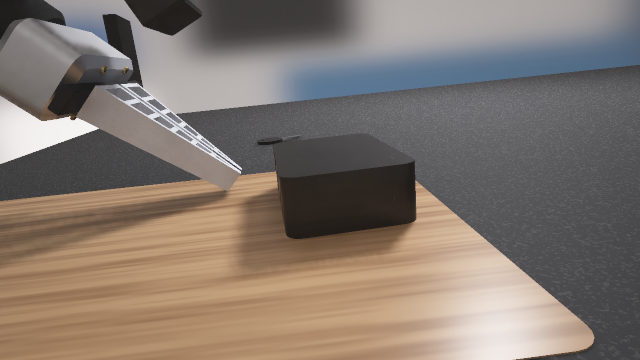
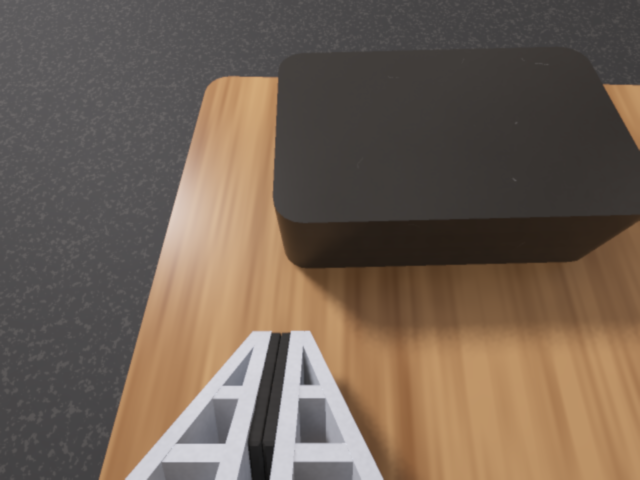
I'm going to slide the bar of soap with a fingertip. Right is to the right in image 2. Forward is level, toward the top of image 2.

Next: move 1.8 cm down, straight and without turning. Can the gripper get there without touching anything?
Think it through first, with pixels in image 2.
Path of the gripper's tip: (282, 354) to (289, 365)
Height above the table: 0.7 cm to -1.1 cm
After 0.3 cm, a finger hits the table at (305, 378).
Answer: No.

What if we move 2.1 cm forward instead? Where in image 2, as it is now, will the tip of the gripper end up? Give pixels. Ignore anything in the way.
(286, 274)
